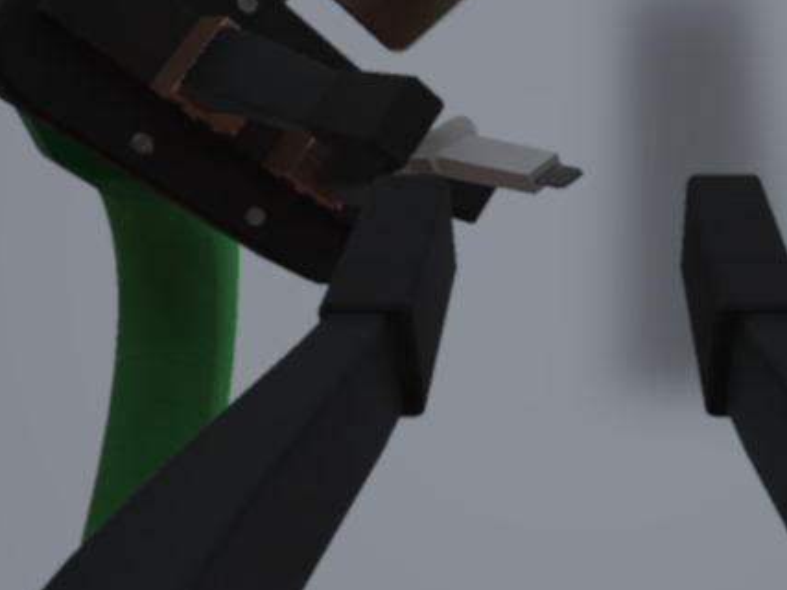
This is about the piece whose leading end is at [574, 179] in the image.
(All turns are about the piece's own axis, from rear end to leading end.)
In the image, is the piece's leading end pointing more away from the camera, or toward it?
Toward
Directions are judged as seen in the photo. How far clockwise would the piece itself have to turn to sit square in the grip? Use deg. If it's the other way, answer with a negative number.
-24.5
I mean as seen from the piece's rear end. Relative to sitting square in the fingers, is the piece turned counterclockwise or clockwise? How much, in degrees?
Counterclockwise, 24.5°
